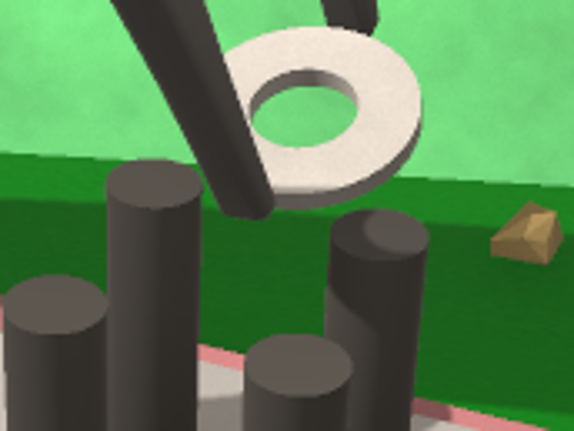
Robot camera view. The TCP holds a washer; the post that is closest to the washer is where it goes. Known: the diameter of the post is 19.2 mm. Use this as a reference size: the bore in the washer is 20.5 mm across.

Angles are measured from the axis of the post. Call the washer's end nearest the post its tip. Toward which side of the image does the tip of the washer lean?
Right

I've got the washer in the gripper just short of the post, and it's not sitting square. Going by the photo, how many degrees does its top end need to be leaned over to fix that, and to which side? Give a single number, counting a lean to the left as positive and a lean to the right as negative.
-7°

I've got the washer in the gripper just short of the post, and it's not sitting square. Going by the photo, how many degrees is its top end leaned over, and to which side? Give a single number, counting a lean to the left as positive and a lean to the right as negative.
7°

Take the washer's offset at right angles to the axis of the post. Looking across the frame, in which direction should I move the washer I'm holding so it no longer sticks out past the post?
To the right.

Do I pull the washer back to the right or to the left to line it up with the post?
right

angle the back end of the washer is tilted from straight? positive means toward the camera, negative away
+16°

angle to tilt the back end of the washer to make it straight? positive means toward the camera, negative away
-16°
